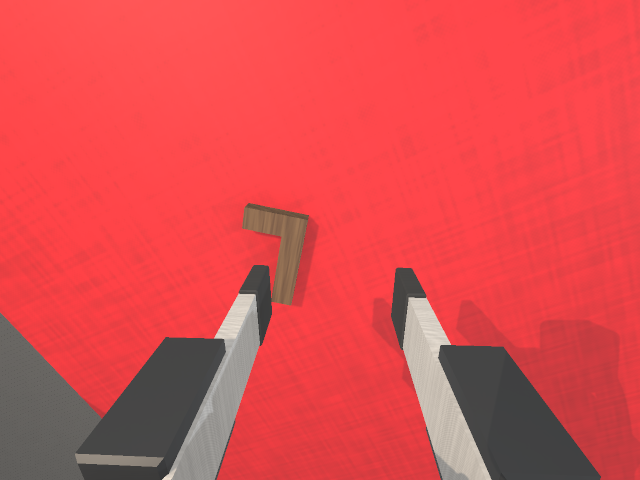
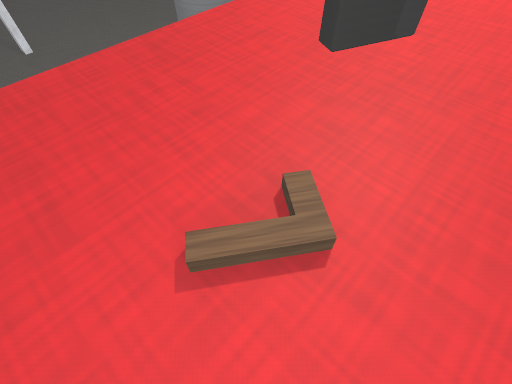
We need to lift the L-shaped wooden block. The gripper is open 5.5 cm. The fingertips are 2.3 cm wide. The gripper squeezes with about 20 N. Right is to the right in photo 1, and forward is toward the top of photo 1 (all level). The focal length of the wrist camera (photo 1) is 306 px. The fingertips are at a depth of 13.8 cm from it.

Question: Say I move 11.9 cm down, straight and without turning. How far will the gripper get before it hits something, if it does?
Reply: About 9.1 cm

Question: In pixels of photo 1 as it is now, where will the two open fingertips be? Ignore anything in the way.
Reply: (298, 215) and (366, 216)

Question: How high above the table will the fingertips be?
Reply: -1.7 cm

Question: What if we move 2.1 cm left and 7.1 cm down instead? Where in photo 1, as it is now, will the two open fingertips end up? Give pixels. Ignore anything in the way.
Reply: (260, 235) and (342, 236)

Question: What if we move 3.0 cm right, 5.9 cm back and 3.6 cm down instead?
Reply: (335, 343) and (423, 345)
